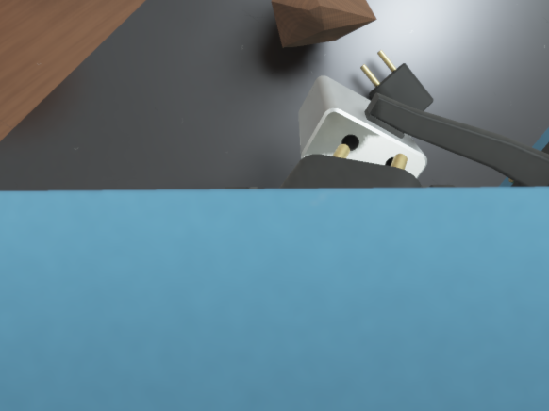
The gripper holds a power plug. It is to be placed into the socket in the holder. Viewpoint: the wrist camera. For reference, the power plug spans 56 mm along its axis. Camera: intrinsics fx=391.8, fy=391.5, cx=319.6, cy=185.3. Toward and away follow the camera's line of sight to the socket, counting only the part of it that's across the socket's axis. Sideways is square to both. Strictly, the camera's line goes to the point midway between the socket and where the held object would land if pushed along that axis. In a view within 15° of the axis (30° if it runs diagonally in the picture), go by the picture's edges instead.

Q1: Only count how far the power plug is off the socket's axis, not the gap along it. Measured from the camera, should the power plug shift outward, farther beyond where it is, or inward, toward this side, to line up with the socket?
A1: Outward
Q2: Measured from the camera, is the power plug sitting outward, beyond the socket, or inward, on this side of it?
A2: Inward
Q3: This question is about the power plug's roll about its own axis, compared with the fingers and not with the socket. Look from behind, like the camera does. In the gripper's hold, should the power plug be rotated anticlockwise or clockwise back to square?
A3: It should be rotated anticlockwise by 2 degrees.
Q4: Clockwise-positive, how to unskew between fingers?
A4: -2°
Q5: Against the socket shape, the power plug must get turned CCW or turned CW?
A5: CW
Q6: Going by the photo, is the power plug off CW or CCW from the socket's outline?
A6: It's off 29° CCW.
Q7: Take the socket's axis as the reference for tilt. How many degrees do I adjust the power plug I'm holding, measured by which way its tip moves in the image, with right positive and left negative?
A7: -24°
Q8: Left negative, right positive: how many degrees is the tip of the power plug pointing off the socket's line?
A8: 24°
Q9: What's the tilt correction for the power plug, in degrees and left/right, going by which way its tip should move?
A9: 24° left
